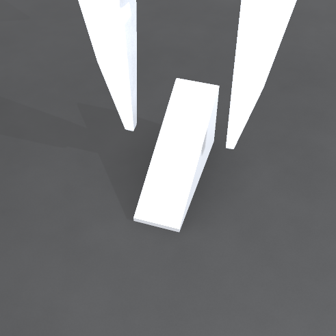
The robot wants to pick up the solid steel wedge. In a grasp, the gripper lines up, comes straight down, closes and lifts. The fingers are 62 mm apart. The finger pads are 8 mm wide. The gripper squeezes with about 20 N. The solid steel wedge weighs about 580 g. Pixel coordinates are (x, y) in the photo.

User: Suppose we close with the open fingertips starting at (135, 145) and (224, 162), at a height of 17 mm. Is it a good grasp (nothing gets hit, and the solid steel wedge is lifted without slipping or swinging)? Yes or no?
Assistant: Yes
